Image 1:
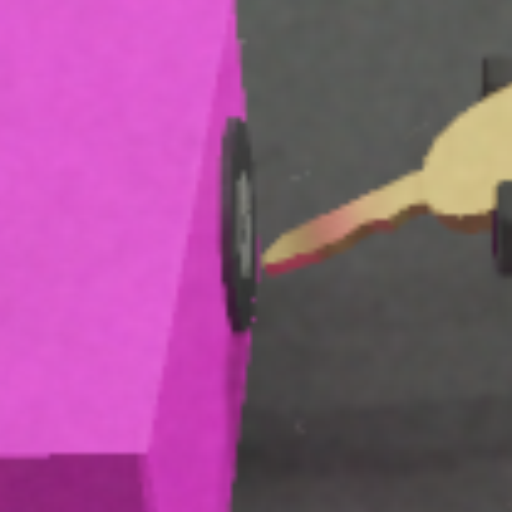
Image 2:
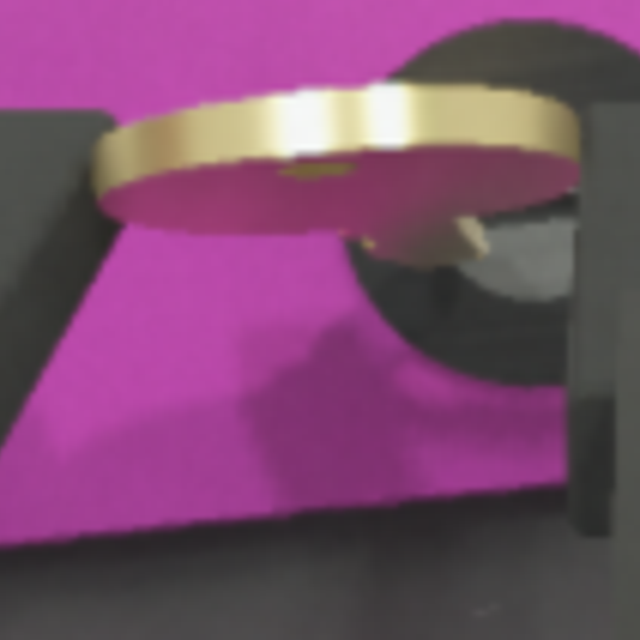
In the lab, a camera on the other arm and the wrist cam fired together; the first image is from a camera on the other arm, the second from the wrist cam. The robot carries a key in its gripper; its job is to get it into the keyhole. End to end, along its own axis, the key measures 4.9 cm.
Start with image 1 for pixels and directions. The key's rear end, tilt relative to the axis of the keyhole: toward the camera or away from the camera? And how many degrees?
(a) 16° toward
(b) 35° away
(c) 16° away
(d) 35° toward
a

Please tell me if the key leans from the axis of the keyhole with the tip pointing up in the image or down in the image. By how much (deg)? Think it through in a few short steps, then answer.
Tip at (266, 265)
30 mm back along its center line: (479, 167)
If it were straight, that would be at (507, 261)
The difference has a component of 93.5 px up in the image
At about 8.11 px/mm, that's 93.5 / 8.11 = 11.5 mm
Its rear end leans asin(11.5 / 30) = 23° that way, so its tip points down in the image
Final answer: down, 23°

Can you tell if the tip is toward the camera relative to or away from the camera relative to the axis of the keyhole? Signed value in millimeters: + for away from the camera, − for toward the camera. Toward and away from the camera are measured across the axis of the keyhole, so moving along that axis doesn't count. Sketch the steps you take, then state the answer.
Image 1: tip at (266, 265), keyhole at (244, 225)
Image 2: tip at (435, 254), keyhole at (531, 210)
Let g be the gap along the axis, d the offset away from image 1's camera, and s the offset downward in image 1
s ≈ 5.1 mm
In image 1 it looks 2.6 mm out along the axis: 0.99 g + 0.11 d = 2.6
In image 2 it looks -6.2 mm across the axis (right is positive): 0.95 d - 0.32 s = -6.2
Solving: g = 3.2 mm, d = -4.8 mm
Final answer: -4.8
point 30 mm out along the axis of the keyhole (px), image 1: (480, 221)
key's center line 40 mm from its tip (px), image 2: (331, 155)
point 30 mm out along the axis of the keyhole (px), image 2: (504, 372)
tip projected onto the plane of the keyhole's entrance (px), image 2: (439, 239)
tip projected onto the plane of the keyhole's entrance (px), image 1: (241, 266)

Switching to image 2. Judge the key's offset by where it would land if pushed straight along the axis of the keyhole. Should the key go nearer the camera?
Yes

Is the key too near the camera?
No

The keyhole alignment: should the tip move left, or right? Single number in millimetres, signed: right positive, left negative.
+6.0

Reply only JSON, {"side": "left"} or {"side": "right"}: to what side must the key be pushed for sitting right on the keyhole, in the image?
{"side": "right"}
